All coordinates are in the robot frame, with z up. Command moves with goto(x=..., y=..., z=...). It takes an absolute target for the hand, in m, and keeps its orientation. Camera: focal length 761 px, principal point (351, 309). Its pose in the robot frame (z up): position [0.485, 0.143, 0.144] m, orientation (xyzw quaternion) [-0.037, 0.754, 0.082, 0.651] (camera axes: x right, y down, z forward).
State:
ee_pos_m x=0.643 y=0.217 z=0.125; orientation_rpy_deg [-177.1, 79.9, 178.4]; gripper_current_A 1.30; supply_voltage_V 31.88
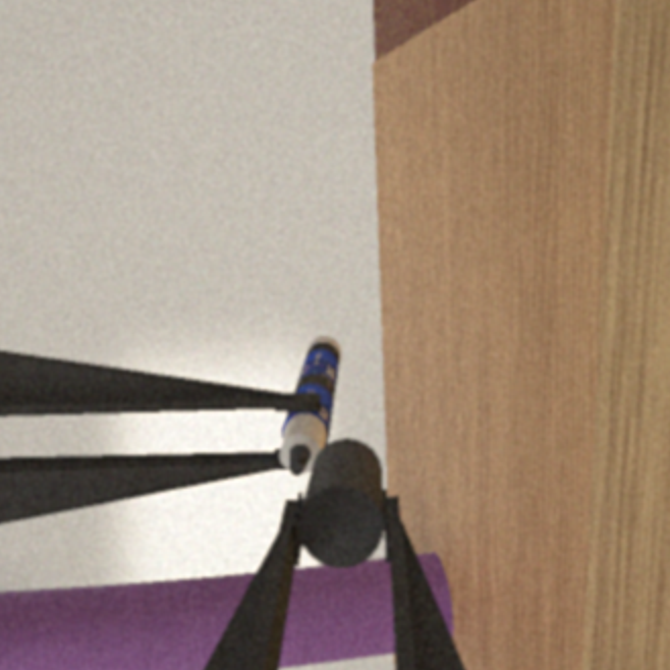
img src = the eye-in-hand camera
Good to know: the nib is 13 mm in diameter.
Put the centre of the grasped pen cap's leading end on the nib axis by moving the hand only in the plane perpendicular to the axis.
goto(x=0.645, y=0.220, z=0.139)
